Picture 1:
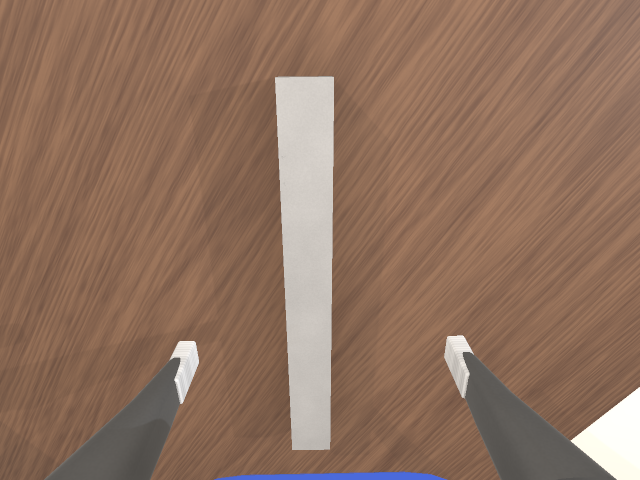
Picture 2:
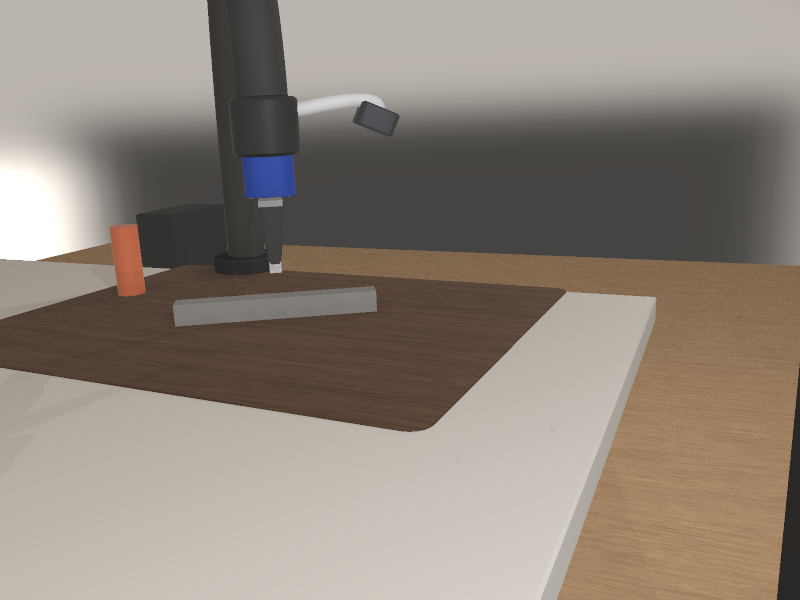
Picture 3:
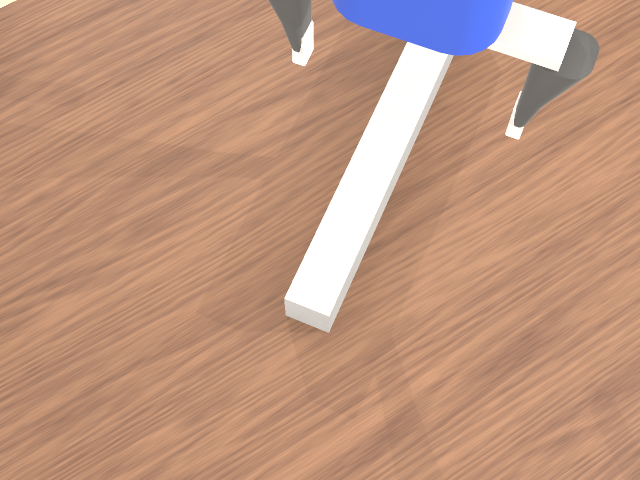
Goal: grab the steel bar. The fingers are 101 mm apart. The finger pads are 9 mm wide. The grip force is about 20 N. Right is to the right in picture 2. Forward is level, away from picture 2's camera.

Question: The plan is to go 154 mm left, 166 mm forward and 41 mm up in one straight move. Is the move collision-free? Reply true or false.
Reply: true
